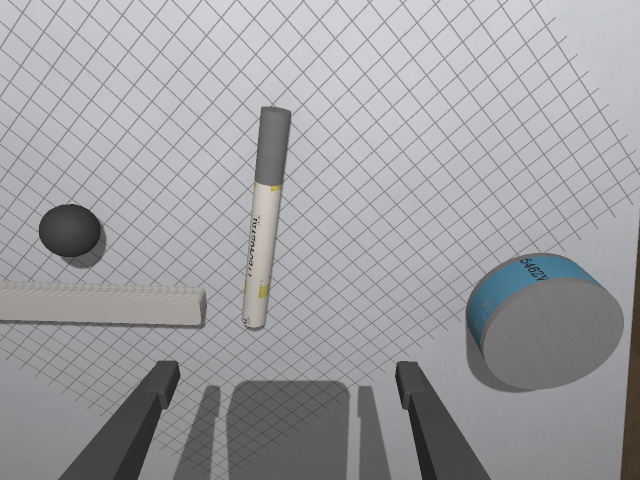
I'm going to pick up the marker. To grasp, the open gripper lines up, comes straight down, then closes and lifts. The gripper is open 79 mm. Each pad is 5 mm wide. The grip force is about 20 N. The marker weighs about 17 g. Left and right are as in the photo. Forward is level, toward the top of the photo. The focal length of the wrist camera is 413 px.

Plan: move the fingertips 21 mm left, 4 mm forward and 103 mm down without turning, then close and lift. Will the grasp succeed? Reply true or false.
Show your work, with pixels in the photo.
Open fingertips: (194, 236) and (330, 236)
Their height above the table: 19 mm
Way in: clear.
Between the pads: nothing. They close 3 mm short of it.
Answer: false

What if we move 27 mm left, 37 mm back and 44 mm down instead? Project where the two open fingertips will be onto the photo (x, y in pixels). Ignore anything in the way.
(163, 360) and (320, 360)

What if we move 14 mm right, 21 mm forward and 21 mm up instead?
(197, 366) and (461, 367)
